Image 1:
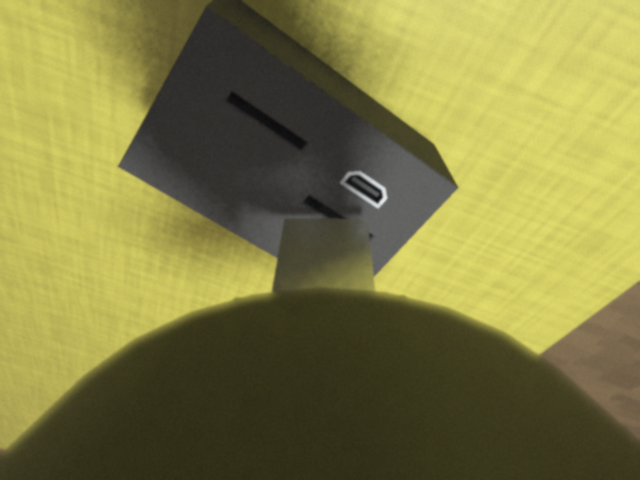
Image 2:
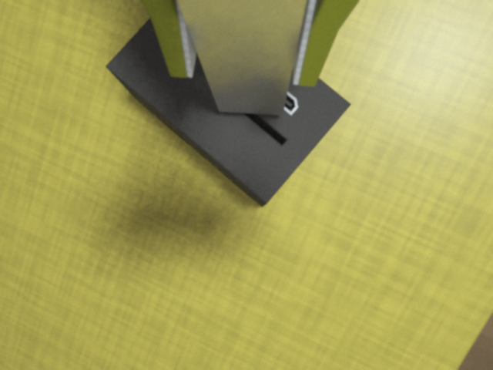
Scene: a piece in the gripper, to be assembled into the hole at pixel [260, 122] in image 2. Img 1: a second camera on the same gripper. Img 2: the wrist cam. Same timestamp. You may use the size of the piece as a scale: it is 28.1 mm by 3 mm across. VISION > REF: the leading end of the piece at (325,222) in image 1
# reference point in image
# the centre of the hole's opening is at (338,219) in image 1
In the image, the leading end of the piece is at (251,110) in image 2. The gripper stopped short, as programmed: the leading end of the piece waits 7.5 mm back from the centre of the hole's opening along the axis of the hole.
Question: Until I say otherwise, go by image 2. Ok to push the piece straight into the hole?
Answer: Not yet. Tilt the piece's rear end 2 degrees to the right, pivoting on its leading end. Twist it 36 degrees clockwise, as seen from its rear end. Shift the piece 4.6 mm to the right and 3.7 mm toward the bottom of the picture. Then slide it straight in.
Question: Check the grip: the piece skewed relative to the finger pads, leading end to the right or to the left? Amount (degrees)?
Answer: 2 degrees right
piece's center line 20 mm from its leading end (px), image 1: (324,254)
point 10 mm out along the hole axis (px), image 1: (340,234)
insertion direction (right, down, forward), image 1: [-0.01, -0.52, 0.85]
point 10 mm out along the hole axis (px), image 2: (261,116)
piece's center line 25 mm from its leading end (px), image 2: (249,91)
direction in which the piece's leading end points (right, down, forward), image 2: [0.04, 0.09, 0.99]
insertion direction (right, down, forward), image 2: [0.00, 0.09, 1.00]
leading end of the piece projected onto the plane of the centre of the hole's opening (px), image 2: (250,114)
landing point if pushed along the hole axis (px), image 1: (325,211)
